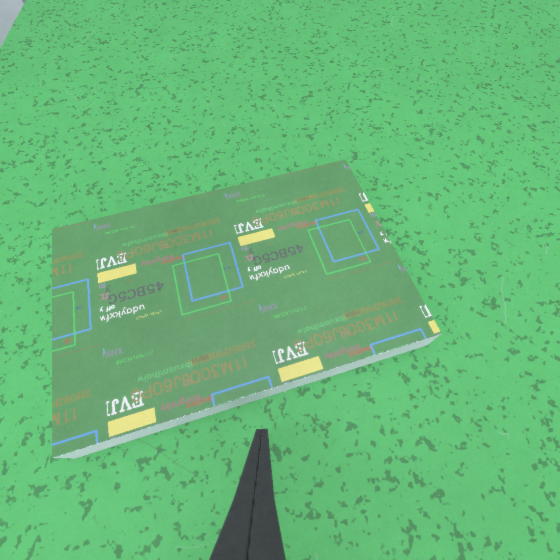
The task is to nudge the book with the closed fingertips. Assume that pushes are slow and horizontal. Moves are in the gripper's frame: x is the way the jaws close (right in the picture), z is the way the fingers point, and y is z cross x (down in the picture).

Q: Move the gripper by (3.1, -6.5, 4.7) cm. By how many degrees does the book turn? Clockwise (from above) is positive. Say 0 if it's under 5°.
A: -28

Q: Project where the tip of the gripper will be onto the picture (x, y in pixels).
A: (316, 284)

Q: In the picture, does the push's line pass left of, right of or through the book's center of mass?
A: Right of it

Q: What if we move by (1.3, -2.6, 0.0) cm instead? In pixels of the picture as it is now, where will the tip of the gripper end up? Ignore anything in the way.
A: (288, 381)
